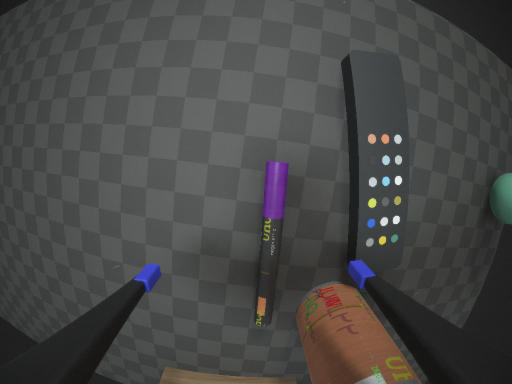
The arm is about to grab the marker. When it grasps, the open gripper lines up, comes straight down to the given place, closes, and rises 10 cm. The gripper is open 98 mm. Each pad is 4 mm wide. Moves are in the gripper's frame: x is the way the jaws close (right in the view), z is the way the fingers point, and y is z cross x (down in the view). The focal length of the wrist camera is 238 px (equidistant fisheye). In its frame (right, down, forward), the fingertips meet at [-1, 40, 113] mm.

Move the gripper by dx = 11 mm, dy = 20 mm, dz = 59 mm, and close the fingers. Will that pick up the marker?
No.

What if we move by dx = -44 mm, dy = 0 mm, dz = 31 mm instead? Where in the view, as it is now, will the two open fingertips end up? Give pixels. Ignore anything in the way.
[119, 244] and [262, 248]

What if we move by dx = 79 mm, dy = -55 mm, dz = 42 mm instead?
[300, 157] and [423, 161]

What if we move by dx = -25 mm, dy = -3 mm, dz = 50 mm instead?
[152, 232] and [287, 232]
